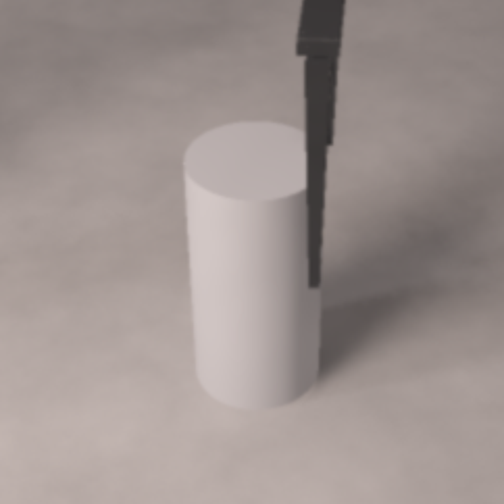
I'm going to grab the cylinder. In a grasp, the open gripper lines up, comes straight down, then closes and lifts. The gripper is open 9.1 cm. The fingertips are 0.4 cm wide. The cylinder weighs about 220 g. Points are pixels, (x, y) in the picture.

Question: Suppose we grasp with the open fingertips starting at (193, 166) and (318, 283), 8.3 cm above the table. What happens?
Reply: It's held firmly, and lifts cleanly.
